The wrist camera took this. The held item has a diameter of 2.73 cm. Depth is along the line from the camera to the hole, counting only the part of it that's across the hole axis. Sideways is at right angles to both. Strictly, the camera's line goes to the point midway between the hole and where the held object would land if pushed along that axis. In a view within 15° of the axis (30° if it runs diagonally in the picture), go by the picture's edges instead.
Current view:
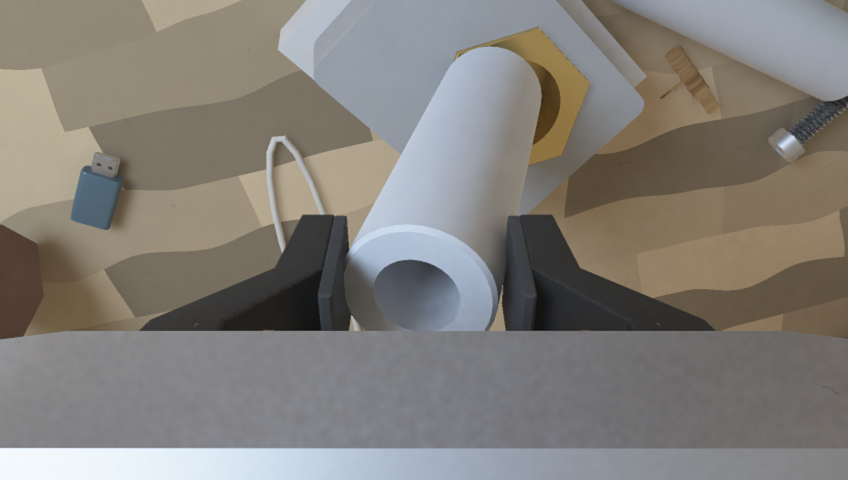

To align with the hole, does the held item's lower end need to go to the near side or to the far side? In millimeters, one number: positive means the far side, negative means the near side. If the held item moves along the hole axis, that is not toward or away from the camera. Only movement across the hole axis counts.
+8.5
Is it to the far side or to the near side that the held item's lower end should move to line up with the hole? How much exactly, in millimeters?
8.5 mm to the far side
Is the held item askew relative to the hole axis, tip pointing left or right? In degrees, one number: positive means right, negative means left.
+17
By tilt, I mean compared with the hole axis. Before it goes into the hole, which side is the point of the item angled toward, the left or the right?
It's angled toward the right.
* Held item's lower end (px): (490,96)
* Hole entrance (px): (512,107)
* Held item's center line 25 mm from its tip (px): (476,133)
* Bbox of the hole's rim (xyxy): [464, 59, 560, 152]
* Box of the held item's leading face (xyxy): [441, 46, 541, 142]
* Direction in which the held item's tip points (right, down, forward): [0.21, -0.53, 0.82]
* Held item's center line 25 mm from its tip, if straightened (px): (511,133)
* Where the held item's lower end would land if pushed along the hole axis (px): (487,90)
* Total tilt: 19°
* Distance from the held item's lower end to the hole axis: 9.2 mm
